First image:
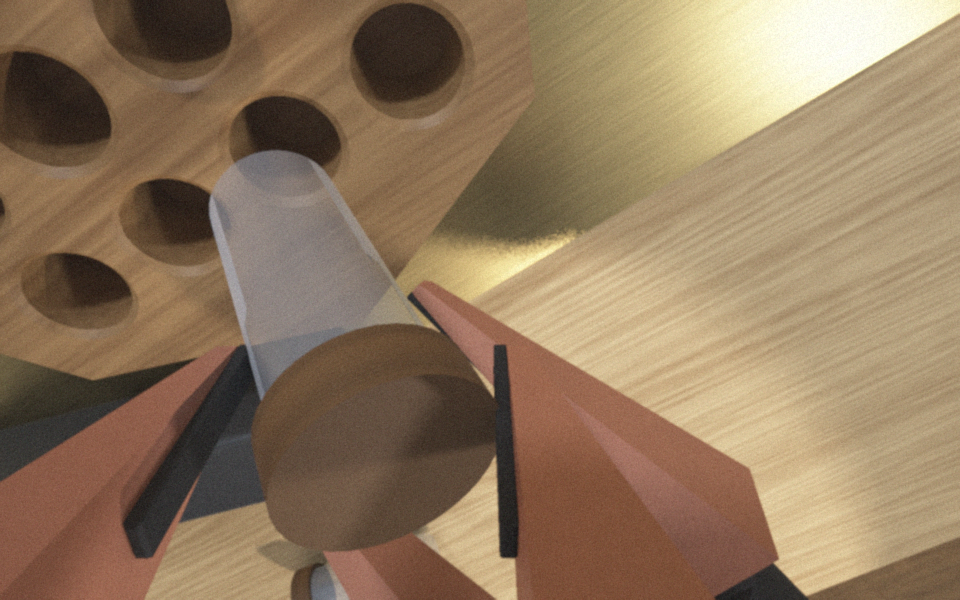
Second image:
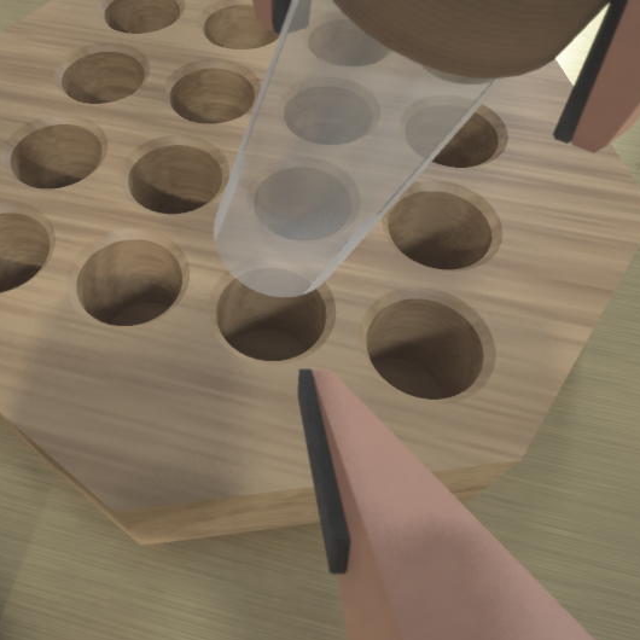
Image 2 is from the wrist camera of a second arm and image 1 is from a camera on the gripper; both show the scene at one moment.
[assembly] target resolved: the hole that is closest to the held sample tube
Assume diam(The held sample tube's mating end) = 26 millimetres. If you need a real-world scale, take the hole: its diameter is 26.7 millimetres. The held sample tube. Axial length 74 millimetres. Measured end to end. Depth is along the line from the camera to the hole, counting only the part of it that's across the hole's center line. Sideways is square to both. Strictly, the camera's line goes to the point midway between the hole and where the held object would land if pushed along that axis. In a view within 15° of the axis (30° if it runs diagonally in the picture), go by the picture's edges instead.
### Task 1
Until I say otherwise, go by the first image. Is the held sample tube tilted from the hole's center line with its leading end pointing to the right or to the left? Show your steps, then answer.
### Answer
Leading end at (275, 207)
50 mm back along its center line: (341, 353)
If it were straight, that would be at (242, 379)
The difference has a component of 91.9 px to the right
At about 6.83 px/mm, that's 91.9 / 6.83 = 13.5 mm
Its back end leans asin(13.5 / 50) = 16° that way, so its leading end points to the left
=> Left
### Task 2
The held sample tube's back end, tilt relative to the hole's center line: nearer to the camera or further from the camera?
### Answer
Nearer
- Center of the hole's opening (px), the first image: (285, 152)
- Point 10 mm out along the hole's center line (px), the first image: (281, 172)
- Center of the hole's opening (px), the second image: (271, 307)
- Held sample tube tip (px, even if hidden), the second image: (276, 239)
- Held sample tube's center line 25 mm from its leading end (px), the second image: (317, 168)
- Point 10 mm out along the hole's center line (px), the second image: (273, 283)
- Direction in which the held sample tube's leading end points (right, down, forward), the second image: [-0.20, 0.32, 0.93]
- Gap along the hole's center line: 25.6 mm
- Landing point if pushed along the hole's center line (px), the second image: (271, 307)
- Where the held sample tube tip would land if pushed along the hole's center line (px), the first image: (285, 152)
